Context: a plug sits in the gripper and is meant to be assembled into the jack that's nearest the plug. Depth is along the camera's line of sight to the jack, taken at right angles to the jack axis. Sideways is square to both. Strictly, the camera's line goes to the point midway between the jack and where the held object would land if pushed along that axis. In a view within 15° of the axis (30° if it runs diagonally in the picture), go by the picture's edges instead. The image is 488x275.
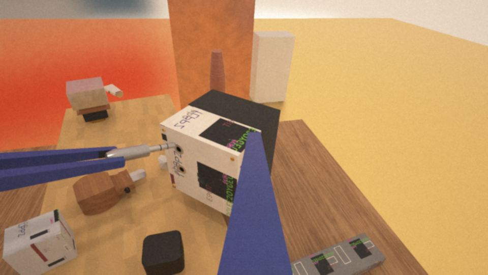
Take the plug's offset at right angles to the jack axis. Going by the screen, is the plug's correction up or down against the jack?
The correction is down on the screen.
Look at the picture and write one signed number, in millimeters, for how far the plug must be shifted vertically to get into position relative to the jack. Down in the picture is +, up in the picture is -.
+6.6 mm
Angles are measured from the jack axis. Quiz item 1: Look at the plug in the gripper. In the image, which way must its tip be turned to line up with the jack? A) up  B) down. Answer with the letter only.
A
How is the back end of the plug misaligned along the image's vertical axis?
Tilted up
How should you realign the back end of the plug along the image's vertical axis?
Tilt it down
